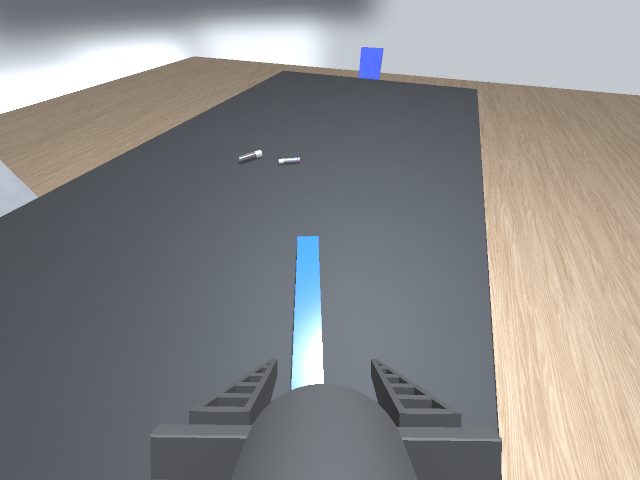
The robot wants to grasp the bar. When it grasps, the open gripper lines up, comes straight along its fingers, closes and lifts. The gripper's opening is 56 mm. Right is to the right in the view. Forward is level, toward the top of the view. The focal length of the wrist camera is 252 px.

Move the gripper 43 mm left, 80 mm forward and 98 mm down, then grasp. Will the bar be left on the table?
Yes

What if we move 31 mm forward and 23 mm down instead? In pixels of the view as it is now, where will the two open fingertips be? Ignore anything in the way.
[286, 333] and [361, 333]

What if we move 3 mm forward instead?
[278, 362] and [370, 362]

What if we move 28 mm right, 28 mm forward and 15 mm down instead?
[323, 331] and [401, 331]

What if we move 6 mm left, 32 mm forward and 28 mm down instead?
[279, 334] and [353, 334]
